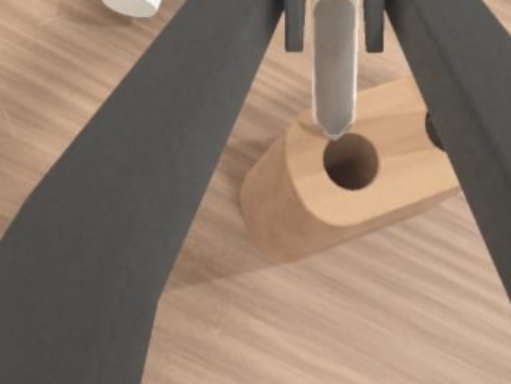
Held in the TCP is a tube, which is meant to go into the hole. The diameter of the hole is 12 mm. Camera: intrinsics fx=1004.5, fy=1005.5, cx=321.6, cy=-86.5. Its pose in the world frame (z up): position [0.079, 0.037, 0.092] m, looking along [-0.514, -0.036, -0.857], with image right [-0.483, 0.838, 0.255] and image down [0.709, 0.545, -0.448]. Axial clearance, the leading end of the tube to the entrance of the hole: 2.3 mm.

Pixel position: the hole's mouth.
x=351, y=160
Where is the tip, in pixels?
x=334, y=135
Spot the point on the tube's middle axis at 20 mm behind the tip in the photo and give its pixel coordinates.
x=334, y=81
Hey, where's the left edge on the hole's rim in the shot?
x=323, y=158
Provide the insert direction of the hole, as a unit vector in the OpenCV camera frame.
[-0.25, 0.45, 0.86]
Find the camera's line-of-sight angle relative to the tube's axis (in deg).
30°
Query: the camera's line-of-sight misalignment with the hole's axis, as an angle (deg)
21°
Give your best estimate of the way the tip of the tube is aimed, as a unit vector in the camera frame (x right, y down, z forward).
[0.01, 0.67, 0.74]
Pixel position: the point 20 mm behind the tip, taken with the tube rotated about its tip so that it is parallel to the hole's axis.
x=362, y=108
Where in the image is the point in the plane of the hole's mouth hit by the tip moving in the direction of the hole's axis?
x=331, y=138
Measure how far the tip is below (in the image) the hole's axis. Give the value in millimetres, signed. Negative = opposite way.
-4
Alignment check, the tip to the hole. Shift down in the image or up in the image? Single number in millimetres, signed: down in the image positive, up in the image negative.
4
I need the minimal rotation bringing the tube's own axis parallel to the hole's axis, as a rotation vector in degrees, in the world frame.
[-20, 5, 0]
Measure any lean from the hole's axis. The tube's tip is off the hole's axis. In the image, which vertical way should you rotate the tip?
Up
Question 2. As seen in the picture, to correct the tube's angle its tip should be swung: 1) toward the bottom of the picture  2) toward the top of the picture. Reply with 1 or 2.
2
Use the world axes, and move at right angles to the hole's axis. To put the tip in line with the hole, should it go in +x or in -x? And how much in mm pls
+x, 2 mm
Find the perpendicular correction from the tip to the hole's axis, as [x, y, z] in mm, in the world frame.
[1.6, 5.9, 0.0]
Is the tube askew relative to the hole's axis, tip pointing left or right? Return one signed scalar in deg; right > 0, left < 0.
15
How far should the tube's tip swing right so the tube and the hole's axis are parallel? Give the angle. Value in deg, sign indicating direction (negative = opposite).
-15
